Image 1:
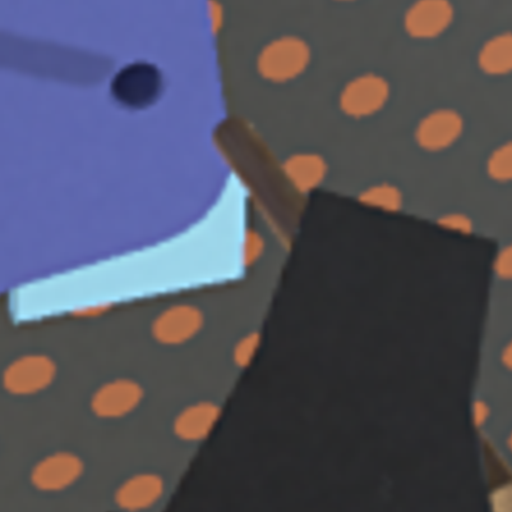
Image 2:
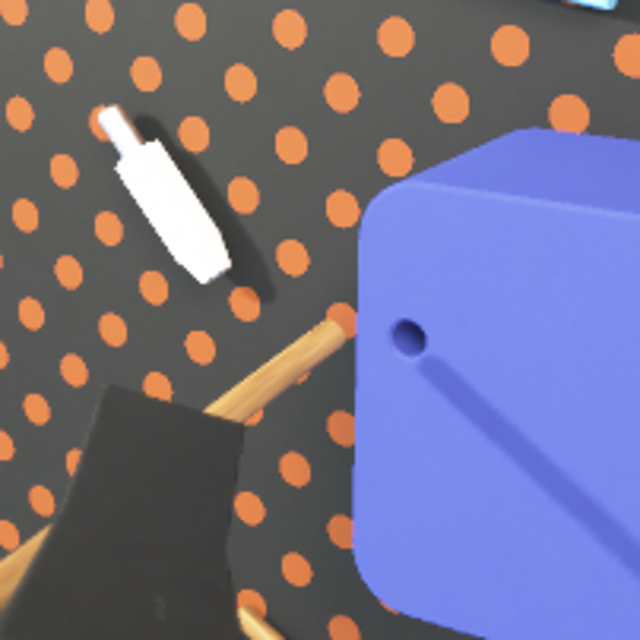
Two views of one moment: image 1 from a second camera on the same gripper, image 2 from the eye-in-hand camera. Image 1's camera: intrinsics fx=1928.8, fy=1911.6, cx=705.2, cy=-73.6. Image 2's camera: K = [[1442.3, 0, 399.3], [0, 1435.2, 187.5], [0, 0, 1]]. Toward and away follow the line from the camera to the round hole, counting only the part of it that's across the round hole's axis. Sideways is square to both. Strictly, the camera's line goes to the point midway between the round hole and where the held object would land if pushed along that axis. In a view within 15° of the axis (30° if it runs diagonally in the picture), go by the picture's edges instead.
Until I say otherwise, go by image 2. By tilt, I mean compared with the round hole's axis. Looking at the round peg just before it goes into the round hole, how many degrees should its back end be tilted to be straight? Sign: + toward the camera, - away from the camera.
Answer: +8°
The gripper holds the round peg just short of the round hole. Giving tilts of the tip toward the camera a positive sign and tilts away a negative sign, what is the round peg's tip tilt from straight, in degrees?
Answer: +8°
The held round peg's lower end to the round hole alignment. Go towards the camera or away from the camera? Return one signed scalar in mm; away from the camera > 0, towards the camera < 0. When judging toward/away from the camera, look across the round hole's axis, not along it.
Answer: -4.4
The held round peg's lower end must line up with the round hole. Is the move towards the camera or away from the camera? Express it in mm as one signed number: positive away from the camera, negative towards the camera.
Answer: -4.4
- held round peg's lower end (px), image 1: (231, 133)
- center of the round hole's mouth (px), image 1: (137, 86)
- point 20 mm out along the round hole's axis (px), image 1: (184, 196)
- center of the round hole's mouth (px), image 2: (407, 340)
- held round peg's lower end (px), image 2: (332, 333)
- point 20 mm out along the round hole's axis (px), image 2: (341, 383)
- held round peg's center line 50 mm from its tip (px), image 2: (99, 511)
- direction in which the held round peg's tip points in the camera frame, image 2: [0.51, -0.34, 0.79]
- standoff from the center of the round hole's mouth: 9.3 mm
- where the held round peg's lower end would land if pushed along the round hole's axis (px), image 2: (363, 315)
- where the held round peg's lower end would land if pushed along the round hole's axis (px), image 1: (208, 85)
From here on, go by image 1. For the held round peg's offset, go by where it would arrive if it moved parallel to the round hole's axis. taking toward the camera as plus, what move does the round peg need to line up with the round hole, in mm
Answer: +4.0 mm
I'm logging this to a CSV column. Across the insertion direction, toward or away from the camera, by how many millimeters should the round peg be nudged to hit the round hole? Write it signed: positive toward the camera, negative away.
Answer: 4.0
